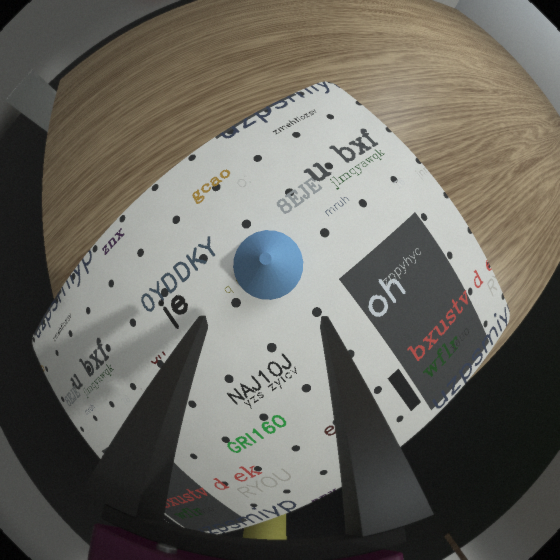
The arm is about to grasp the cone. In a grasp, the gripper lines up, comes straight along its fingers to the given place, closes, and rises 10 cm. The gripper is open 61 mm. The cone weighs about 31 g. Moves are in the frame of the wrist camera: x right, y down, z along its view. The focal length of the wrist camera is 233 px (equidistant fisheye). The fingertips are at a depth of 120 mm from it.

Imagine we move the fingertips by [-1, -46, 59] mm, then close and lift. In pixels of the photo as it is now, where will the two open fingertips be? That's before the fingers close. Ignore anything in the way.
[228, 250] and [305, 249]

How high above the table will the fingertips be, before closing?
19 mm

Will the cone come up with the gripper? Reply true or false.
false
